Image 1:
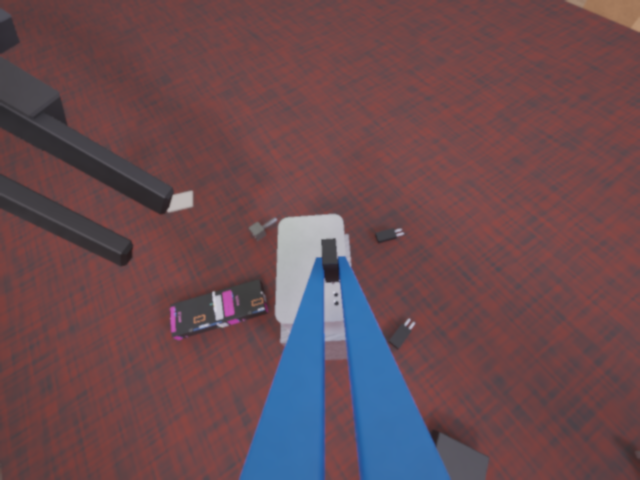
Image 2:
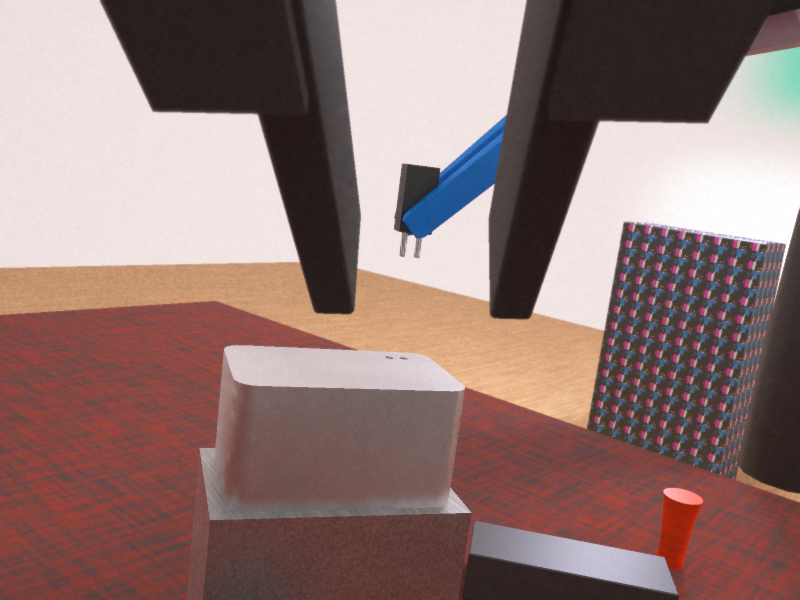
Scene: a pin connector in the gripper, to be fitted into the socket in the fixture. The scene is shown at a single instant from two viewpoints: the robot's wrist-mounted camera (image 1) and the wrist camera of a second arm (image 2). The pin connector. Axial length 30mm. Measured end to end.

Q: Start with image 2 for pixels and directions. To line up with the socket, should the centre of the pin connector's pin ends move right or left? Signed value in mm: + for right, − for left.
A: 0
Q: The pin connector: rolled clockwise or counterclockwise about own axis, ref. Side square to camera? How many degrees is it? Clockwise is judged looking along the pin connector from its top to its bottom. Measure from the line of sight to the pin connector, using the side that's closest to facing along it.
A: 19° counterclockwise
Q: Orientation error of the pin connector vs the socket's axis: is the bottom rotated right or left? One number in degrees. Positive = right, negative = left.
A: 0
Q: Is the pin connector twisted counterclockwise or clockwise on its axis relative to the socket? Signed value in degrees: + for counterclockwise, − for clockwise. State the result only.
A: 0
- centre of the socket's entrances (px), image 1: (336, 298)
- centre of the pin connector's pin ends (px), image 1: (332, 277)
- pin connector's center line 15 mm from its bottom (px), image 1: (331, 265)
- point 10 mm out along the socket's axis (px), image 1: (335, 293)
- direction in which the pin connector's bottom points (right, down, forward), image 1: [0.09, 0.48, 0.88]
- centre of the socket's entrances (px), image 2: (396, 357)
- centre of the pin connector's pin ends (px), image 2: (409, 257)
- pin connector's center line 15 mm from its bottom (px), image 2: (415, 211)
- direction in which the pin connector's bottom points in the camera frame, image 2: [-0.12, 0.98, 0.17]
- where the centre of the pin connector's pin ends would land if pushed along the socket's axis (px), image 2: (396, 358)
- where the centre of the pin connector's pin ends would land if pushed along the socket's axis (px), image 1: (335, 298)
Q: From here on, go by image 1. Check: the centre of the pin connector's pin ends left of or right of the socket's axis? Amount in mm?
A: 0 mm
